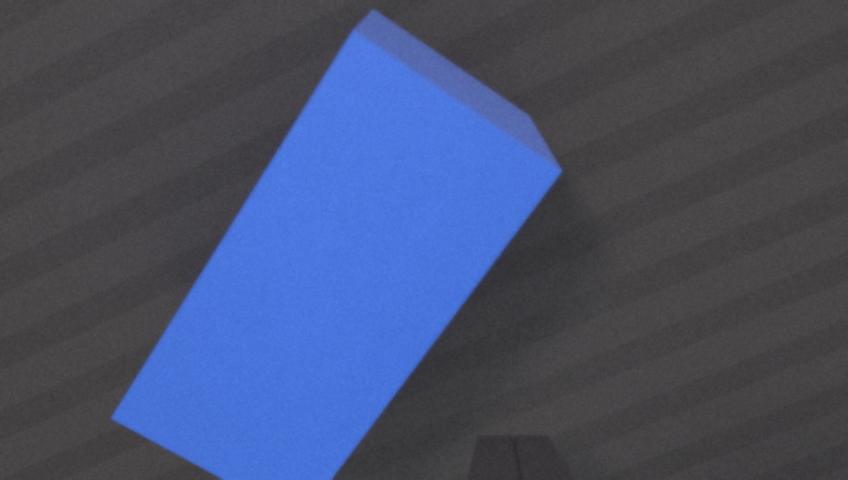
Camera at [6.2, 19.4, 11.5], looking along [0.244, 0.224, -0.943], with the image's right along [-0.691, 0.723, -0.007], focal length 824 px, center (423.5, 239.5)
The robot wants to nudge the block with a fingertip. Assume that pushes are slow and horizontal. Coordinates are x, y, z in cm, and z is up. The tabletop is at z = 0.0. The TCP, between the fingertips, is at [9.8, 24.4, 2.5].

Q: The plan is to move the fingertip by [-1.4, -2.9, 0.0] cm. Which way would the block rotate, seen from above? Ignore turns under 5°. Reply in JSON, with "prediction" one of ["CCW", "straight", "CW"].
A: {"prediction": "CCW"}
